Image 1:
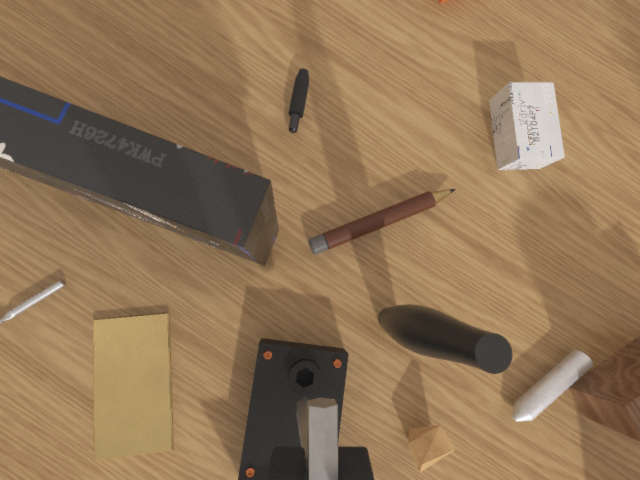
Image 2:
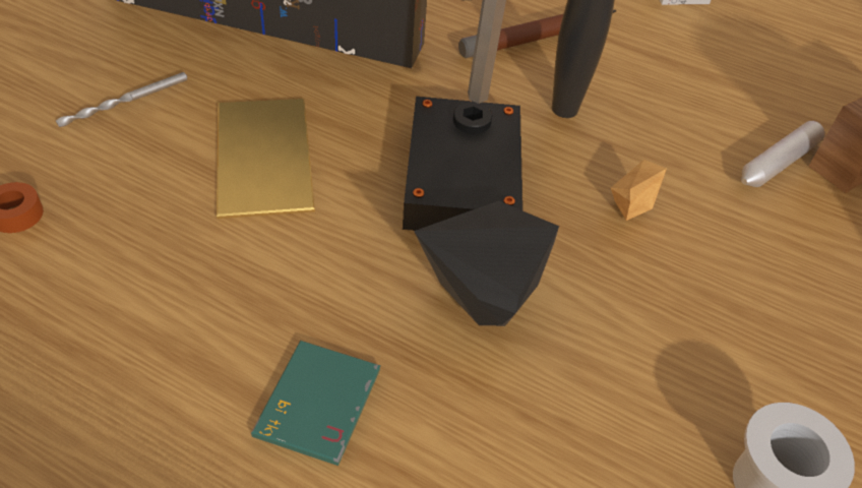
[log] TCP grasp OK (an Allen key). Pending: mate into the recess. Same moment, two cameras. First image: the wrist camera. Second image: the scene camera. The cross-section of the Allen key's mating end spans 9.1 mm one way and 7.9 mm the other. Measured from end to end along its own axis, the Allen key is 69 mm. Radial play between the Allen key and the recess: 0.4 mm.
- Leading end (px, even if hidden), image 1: (304, 406)
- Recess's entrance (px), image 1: (305, 377)
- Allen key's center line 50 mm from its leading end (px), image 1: (316, 462)
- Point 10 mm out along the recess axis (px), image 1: (306, 383)
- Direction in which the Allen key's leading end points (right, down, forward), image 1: [-0.12, 0.12, 0.99]
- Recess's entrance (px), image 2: (473, 113)
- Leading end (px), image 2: (477, 97)
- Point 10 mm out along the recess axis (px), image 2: (475, 95)
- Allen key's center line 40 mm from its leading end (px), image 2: (491, 12)
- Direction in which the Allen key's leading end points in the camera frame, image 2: [-0.10, 0.65, 0.75]
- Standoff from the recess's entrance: 16 mm
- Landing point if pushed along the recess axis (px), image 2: (473, 126)
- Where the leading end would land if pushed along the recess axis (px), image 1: (303, 396)
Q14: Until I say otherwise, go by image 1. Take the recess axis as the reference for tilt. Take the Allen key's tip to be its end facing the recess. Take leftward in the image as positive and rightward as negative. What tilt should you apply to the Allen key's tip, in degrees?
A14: -2°
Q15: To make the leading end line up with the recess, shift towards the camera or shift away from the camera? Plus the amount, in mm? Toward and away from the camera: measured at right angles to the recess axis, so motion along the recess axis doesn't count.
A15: Towards, 8 mm
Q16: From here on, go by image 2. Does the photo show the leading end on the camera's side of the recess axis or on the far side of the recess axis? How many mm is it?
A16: Camera's side, 9 mm
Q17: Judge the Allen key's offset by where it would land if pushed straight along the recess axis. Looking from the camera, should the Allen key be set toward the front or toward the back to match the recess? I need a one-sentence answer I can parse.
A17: It should be set toward the back.
